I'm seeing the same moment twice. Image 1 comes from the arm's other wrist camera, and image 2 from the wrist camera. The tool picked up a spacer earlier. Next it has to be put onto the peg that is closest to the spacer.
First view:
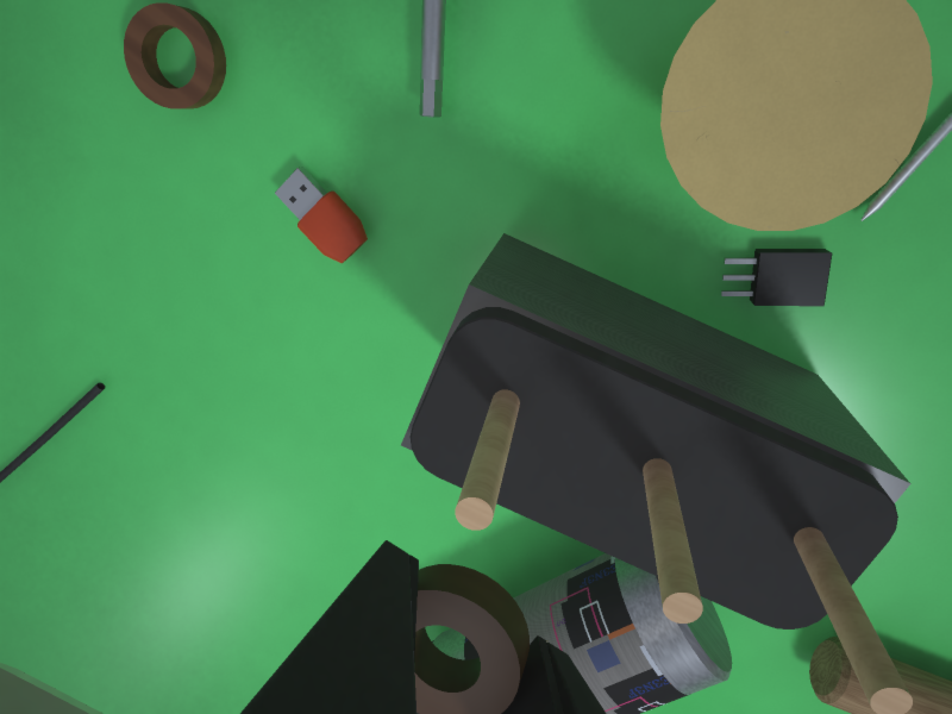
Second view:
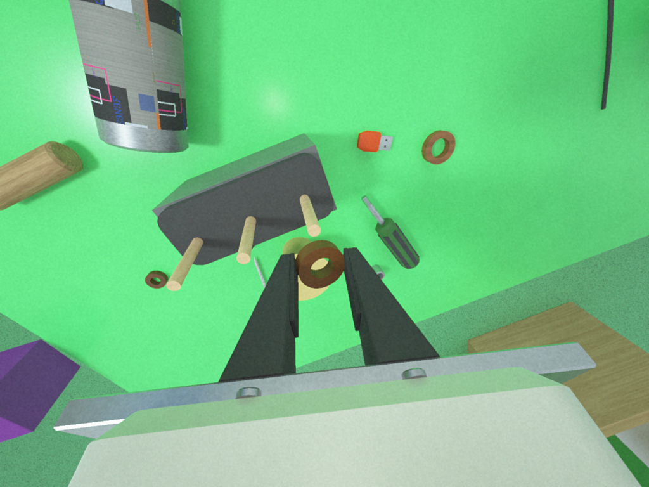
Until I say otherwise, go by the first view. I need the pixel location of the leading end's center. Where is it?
(458, 628)

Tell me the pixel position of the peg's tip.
(474, 514)

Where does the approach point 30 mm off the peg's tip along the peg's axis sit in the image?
(434, 652)

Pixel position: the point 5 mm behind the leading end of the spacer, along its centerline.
(446, 653)

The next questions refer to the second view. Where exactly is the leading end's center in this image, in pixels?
(317, 260)

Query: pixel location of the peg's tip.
(314, 230)

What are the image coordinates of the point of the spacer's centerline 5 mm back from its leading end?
(321, 267)

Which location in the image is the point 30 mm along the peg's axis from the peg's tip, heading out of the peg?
(325, 266)

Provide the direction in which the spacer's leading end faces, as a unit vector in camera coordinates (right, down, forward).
[-0.33, -0.48, 0.82]

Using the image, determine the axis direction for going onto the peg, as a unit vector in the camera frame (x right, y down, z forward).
[-0.18, -0.50, 0.85]

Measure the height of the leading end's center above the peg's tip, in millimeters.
24.7 mm

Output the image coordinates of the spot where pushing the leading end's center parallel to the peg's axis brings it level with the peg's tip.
(310, 232)

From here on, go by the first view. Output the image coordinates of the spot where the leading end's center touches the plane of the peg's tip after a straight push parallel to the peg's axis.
(486, 519)

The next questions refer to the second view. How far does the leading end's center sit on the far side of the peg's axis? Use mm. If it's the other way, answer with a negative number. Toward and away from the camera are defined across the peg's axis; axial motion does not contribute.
0.2

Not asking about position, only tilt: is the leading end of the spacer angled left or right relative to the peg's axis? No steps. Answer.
Left

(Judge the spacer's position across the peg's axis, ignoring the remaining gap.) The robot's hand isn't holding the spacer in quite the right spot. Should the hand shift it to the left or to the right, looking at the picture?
It should shift it to the right.

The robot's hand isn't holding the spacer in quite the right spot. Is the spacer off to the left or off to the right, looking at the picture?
It's off to the left.
